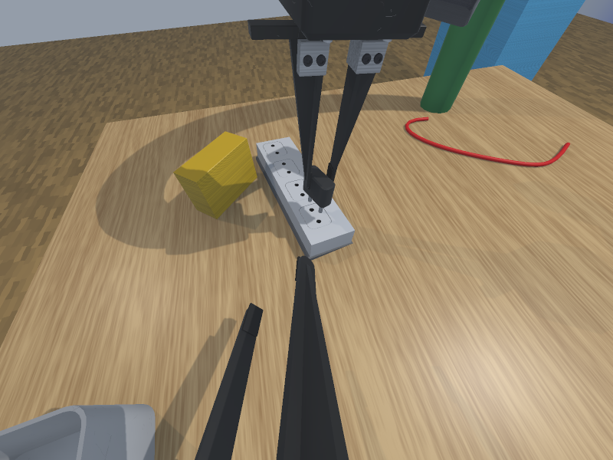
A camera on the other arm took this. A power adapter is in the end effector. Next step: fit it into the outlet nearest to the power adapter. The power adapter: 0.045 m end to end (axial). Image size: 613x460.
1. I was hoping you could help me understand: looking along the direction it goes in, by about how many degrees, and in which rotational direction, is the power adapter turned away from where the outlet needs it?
13° counterclockwise

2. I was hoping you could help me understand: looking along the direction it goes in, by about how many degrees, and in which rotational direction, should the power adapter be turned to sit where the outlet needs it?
13° clockwise

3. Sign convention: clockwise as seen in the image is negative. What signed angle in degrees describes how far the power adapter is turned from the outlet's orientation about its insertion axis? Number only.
13

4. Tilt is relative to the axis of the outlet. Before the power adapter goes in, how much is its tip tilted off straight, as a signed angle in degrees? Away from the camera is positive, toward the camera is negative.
+3°

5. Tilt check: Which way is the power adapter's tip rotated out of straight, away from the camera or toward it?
The tip is rotated 3° away from the camera.

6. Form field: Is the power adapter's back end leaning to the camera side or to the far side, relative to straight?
The back end leans 3° to the camera side.

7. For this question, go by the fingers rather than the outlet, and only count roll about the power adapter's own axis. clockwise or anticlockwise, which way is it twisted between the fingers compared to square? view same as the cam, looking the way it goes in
anticlockwise

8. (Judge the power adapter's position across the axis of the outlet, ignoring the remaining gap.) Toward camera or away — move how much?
2.4 mm toward the camera.

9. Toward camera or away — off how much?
2.4 mm away from the camera.
